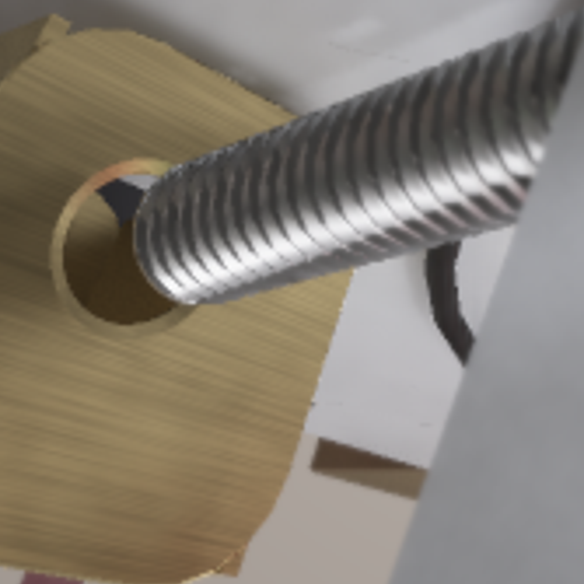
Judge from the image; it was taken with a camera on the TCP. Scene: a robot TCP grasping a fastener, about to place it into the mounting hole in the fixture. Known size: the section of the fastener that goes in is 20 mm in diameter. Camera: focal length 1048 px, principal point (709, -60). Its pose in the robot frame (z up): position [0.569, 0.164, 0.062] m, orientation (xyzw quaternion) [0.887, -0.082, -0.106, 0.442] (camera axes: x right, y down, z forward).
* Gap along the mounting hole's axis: 15 mm

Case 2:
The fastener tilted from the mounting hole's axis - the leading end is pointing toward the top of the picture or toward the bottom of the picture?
Down

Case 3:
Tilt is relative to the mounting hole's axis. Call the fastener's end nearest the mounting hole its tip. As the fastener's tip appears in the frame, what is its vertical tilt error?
Tip tilted down

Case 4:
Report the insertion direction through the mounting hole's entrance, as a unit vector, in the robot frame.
[-0.94, -0.33, 0.00]
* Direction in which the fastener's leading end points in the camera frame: [-0.80, 0.32, 0.51]

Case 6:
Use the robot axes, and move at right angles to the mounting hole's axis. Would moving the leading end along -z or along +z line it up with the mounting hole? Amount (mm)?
0 mm
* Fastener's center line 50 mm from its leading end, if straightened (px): (459, 186)
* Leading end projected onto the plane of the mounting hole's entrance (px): (141, 243)
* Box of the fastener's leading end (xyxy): [134, 167, 260, 300]
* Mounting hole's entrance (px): (142, 246)
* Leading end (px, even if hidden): (200, 232)

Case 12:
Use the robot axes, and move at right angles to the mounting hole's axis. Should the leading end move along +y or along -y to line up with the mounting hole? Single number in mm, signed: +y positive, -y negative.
0
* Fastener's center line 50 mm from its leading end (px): (444, 153)

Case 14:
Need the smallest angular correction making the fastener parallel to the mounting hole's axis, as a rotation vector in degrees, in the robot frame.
[1, -3, -4]
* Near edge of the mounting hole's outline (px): (66, 260)

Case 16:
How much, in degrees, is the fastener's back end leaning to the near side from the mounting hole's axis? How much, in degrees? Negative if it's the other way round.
2

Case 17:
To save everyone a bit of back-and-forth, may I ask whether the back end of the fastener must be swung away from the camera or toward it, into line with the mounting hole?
Away
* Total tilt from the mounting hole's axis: 5 degrees
